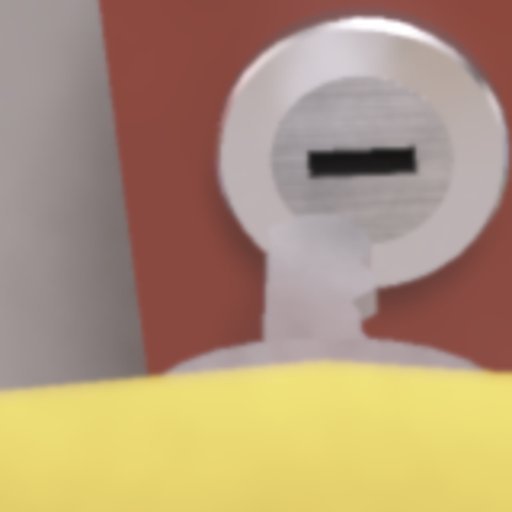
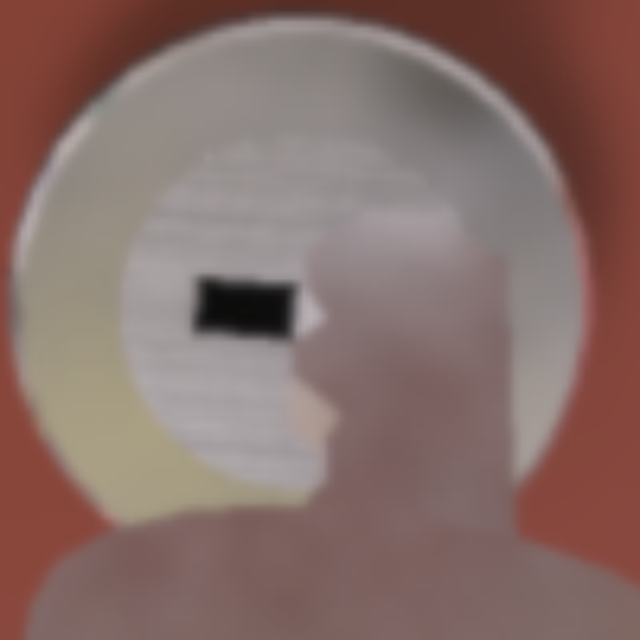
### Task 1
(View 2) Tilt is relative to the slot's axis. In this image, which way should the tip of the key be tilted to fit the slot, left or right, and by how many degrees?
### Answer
Left, 3.9 degrees
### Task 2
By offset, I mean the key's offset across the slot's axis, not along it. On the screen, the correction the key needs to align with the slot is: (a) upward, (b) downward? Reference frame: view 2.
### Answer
(b) downward
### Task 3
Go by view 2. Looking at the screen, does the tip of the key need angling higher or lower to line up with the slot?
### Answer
Lower
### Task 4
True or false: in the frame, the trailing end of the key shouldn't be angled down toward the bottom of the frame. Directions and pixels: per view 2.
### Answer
True
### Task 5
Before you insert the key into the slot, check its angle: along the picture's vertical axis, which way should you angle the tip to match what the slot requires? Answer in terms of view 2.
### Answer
Down
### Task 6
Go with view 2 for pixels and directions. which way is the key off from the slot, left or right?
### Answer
right
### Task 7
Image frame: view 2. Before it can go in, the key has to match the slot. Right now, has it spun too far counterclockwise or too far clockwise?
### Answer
clockwise
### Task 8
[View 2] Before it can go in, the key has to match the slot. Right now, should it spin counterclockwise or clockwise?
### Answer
counterclockwise
